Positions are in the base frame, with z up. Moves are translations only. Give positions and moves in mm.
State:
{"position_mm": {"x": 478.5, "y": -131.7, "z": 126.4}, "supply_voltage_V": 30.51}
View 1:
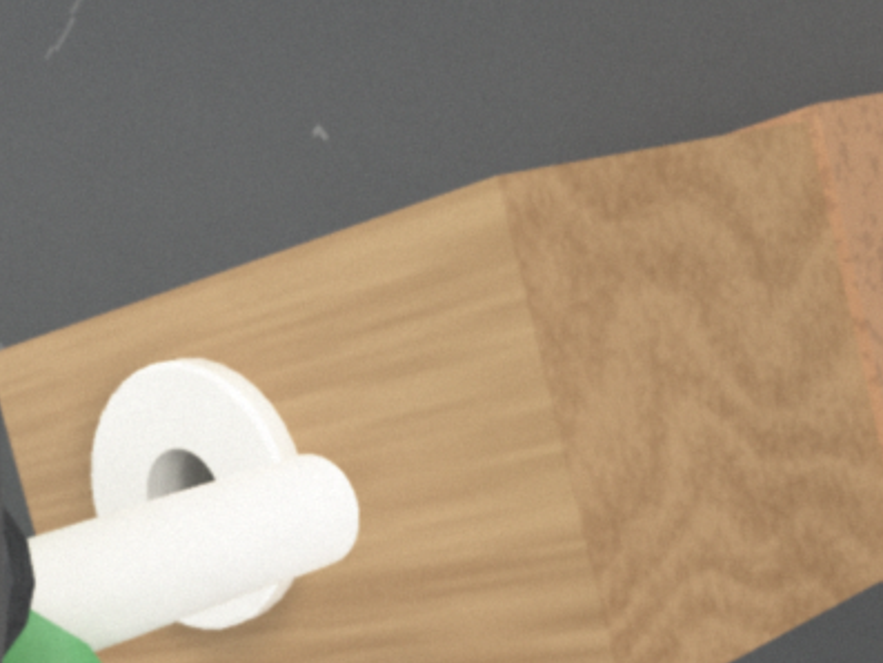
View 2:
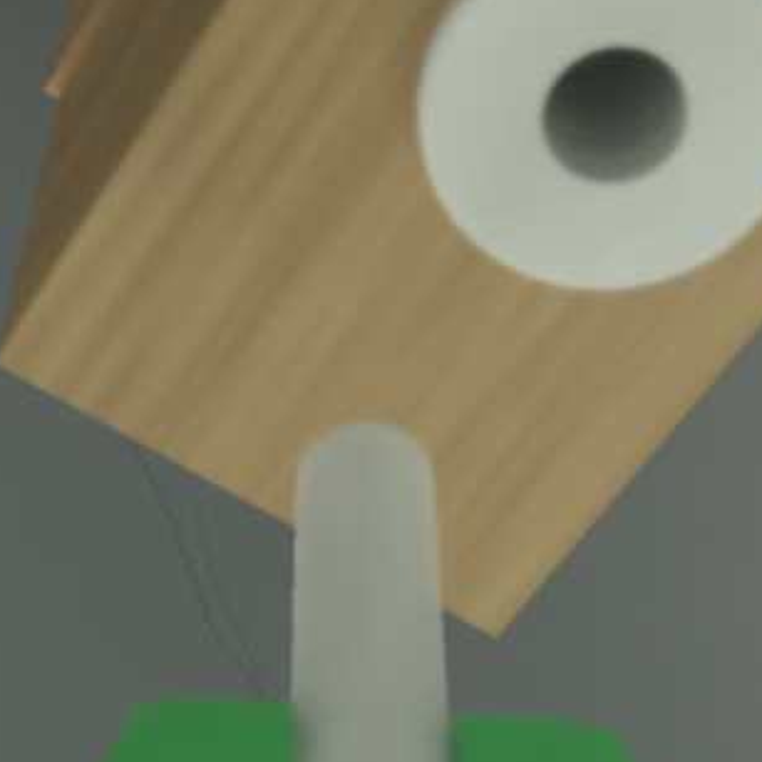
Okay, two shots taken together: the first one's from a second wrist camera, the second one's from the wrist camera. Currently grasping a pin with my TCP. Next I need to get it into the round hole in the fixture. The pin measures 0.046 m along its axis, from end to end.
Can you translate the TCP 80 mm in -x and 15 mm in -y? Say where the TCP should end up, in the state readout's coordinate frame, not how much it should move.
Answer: {"x": 398.5, "y": -146.7, "z": 126.4}
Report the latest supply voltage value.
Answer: 30.51 V
